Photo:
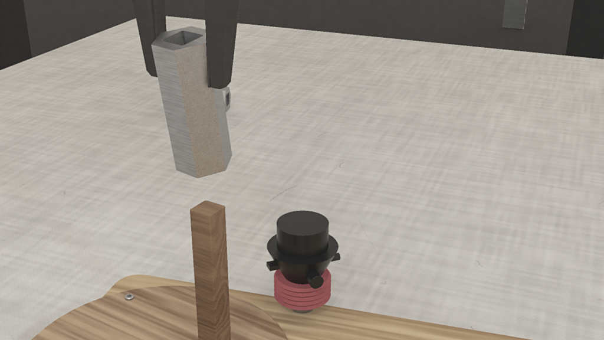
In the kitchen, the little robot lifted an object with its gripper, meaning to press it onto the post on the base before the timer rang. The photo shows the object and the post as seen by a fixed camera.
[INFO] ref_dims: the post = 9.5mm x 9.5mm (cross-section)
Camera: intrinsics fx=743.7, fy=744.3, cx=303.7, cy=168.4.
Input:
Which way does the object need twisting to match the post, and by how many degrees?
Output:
Counterclockwise, 6°
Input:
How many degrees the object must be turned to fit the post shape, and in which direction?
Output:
6° counterclockwise
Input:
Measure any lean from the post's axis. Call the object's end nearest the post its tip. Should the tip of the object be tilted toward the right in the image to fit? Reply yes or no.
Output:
no
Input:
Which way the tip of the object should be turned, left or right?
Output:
It should be turned to the left.
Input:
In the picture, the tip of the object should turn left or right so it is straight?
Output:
left
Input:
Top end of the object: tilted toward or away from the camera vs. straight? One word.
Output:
toward
